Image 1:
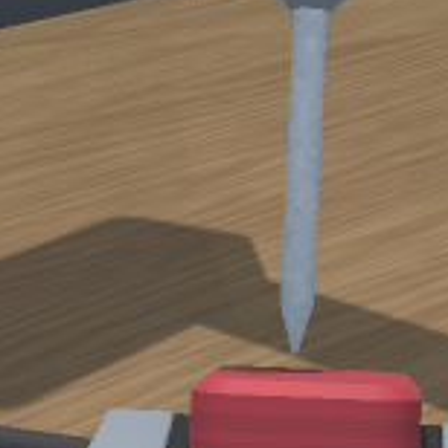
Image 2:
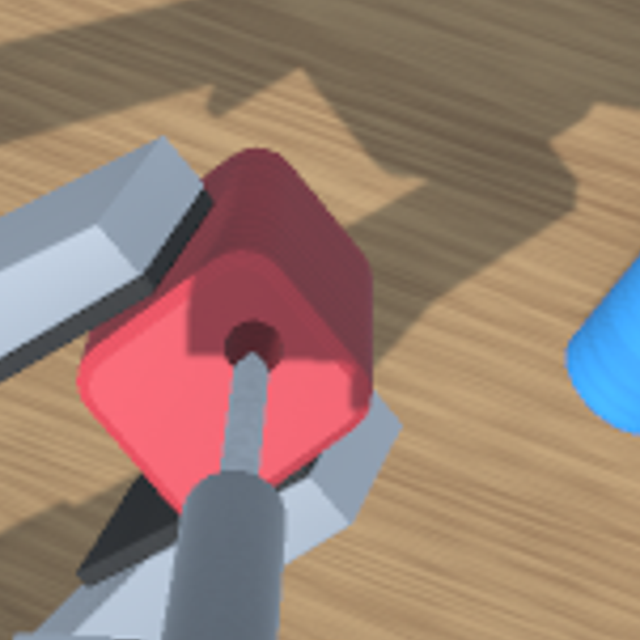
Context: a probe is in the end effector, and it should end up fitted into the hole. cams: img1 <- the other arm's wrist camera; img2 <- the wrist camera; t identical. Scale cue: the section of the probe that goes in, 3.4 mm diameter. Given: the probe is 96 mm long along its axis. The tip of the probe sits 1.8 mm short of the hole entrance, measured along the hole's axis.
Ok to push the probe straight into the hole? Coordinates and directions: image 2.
Yes. It's lined up and straight, so guide it straight in.
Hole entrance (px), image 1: (293, 371)
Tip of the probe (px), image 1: (294, 353)
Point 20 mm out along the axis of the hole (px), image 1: (302, 178)
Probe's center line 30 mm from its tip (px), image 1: (307, 65)
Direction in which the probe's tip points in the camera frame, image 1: [-0.04, 1.00, -0.03]
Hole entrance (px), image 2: (253, 348)
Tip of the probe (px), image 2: (253, 355)
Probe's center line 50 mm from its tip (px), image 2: (226, 583)
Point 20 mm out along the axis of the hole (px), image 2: (244, 428)
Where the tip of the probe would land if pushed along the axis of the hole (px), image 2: (253, 348)
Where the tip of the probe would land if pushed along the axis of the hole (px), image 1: (293, 371)

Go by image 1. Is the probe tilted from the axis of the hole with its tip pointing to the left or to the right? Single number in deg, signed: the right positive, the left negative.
0
